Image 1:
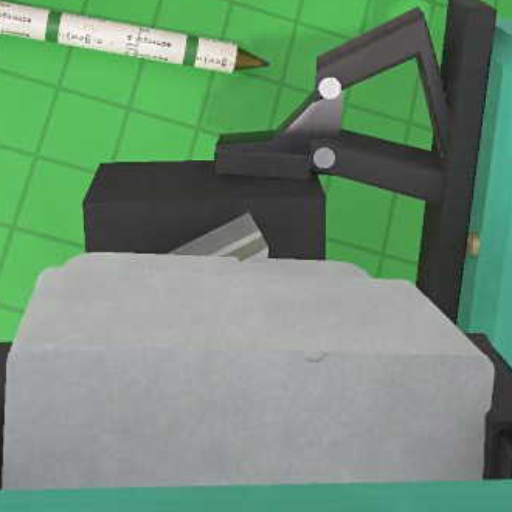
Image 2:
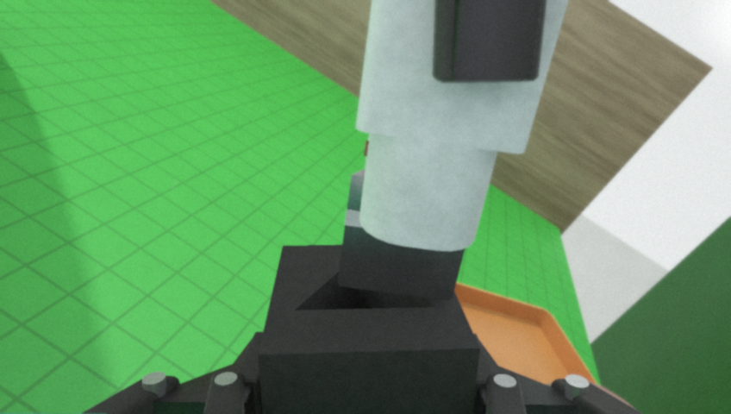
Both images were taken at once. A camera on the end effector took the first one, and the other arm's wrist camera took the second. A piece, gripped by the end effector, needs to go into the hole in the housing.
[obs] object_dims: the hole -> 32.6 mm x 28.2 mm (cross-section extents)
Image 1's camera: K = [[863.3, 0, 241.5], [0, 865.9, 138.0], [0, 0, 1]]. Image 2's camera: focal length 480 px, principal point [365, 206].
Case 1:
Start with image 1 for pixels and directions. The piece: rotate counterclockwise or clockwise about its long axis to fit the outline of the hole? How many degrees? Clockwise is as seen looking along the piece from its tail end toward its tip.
Counterclockwise, 5°

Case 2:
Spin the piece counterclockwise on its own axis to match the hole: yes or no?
Yes

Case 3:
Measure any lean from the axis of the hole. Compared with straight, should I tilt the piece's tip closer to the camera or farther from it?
Closer to the camera.

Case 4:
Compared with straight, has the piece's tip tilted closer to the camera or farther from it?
Farther from the camera.

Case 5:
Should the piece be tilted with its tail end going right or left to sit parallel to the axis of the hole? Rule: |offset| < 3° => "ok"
Left

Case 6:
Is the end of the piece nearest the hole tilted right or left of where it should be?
left

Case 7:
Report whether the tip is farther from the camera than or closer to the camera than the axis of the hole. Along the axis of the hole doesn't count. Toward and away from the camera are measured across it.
Closer

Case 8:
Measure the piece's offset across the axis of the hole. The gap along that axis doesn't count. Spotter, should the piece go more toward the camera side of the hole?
No
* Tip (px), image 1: [205, 273]
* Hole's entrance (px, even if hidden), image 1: [207, 300]
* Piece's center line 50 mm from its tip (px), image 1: [231, 374]
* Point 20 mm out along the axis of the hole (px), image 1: [206, 347]
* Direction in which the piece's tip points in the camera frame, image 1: [-0.12, -0.14, 0.98]
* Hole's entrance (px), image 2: [363, 287]
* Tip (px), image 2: [393, 275]
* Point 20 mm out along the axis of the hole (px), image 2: [364, 212]
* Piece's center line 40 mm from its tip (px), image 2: [423, 117]
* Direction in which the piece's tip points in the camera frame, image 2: [-0.13, 0.89, 0.43]
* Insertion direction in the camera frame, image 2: [-0.01, 0.93, 0.36]
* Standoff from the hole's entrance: 3.0 mm
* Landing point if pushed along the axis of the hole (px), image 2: [393, 286]
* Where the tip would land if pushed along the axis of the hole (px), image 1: [205, 267]
